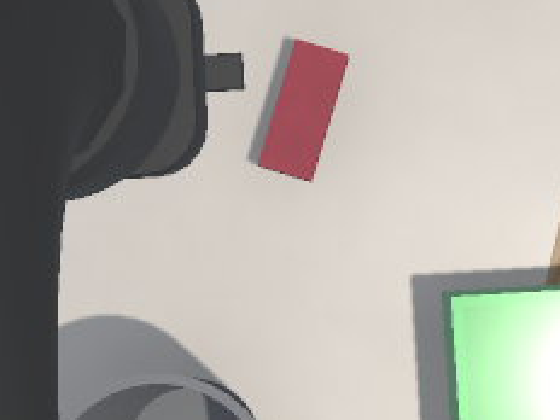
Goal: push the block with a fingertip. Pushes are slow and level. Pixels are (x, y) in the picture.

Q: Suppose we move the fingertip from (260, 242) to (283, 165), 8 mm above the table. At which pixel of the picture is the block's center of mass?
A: (303, 111)

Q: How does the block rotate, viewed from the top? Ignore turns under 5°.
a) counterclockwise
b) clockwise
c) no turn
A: c
